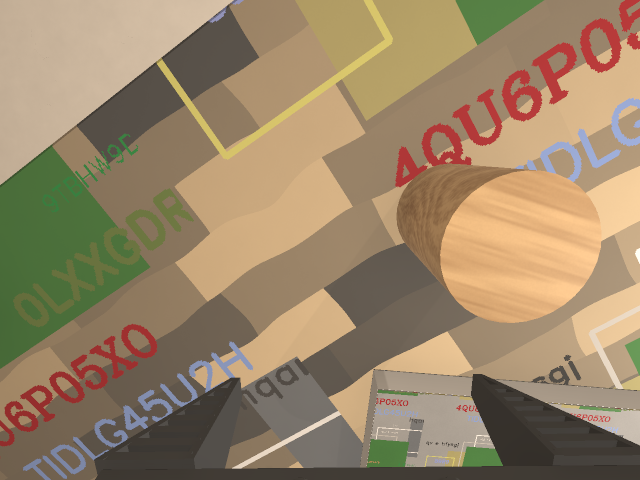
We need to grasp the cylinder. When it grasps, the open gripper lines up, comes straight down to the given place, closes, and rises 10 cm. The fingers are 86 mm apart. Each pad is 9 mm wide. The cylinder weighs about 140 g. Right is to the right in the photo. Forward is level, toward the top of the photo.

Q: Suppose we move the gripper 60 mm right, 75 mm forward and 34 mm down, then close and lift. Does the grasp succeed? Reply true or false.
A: false

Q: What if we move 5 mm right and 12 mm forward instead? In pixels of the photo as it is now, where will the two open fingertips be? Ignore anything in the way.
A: [253, 360] and [489, 357]

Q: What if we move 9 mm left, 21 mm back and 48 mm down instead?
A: [247, 361] and [411, 358]

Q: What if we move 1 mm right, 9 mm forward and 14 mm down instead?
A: [250, 346] and [462, 343]

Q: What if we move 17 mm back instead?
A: [243, 424] and [467, 422]
